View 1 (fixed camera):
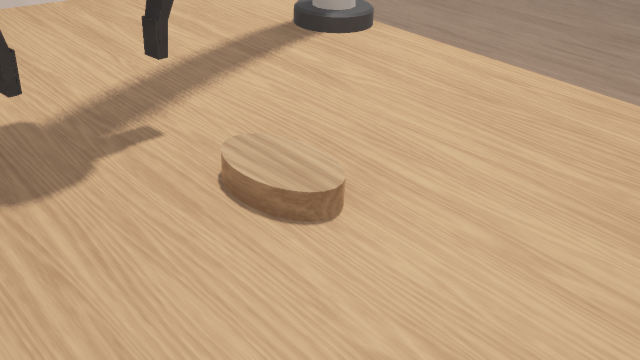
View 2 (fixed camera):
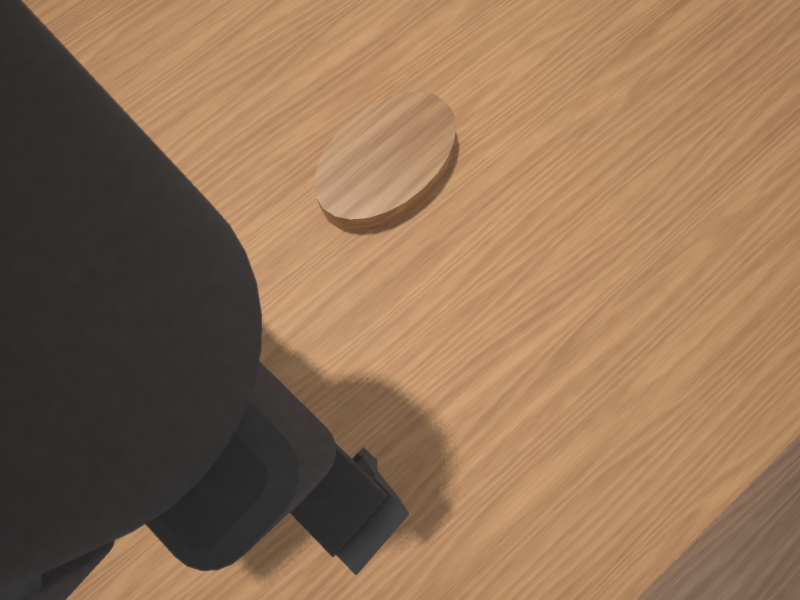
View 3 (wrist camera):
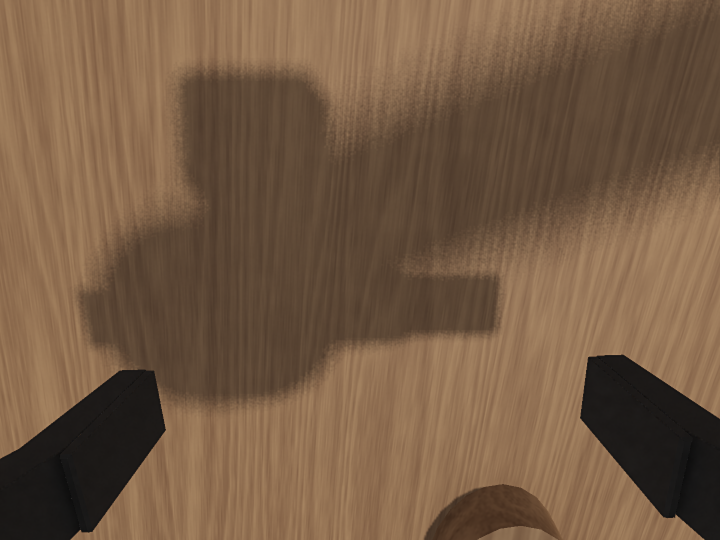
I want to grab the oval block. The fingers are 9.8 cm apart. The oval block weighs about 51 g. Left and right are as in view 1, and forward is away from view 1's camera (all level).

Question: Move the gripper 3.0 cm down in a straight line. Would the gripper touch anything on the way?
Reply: No.
